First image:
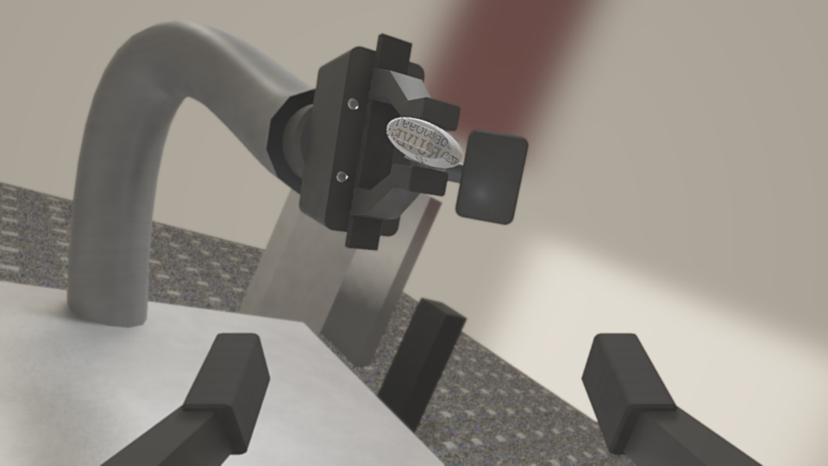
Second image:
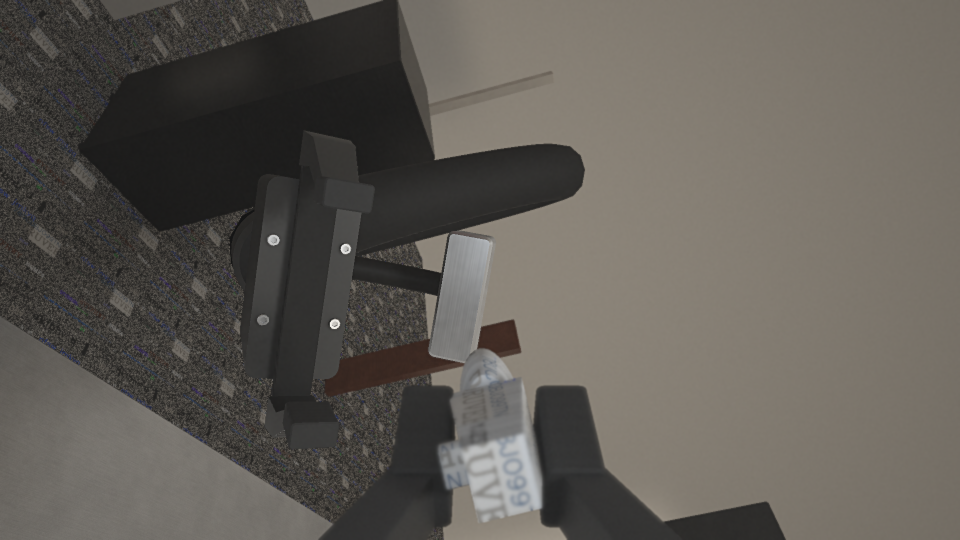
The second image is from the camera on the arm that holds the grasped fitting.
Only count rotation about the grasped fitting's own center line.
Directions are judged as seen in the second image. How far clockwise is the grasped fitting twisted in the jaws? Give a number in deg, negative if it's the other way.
-13.4
